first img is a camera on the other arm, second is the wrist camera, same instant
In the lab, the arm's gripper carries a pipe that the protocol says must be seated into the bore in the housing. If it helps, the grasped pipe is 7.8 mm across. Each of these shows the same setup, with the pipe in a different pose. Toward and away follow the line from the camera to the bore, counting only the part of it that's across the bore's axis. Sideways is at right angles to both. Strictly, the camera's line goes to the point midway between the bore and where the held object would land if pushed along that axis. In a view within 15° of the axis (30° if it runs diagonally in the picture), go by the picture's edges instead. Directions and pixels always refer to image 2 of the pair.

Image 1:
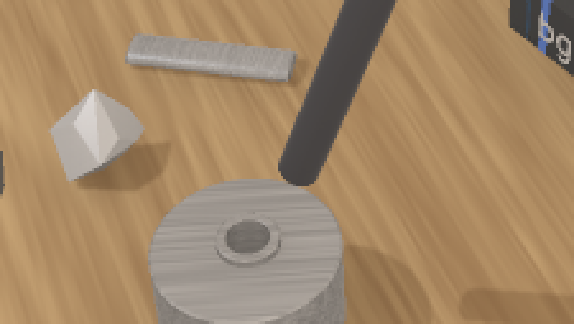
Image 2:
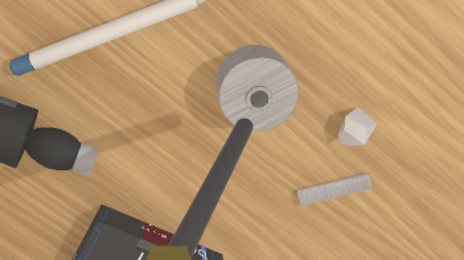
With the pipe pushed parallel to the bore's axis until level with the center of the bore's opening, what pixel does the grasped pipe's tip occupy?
(240, 112)
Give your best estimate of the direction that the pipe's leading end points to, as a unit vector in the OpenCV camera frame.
[0.31, -0.42, 0.85]

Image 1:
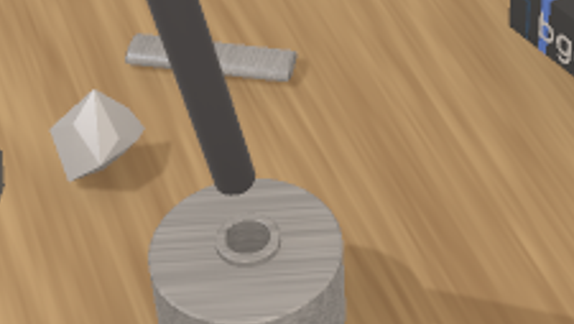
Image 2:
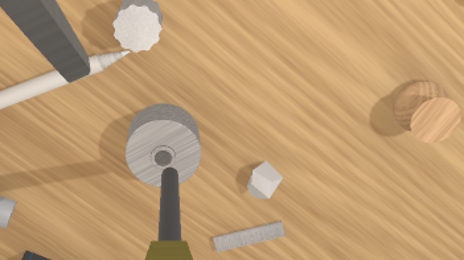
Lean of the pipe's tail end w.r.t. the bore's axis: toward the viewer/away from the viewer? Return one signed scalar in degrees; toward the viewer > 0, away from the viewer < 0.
13
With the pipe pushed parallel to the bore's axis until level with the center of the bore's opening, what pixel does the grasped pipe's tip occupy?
(170, 163)
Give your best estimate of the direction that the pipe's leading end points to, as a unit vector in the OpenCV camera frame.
[-0.01, -0.22, 0.98]

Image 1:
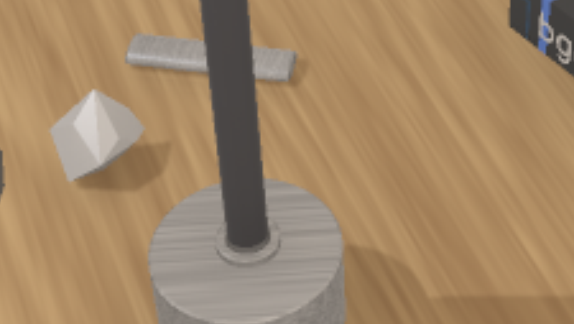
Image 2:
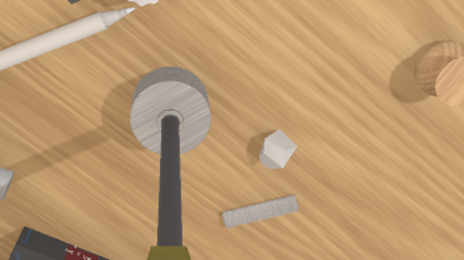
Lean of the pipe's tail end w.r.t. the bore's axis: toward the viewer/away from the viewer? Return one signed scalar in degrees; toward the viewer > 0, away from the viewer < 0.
0
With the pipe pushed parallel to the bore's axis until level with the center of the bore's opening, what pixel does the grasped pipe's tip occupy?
(170, 123)
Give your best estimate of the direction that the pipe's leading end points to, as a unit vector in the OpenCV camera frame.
[-0.01, -0.43, 0.90]
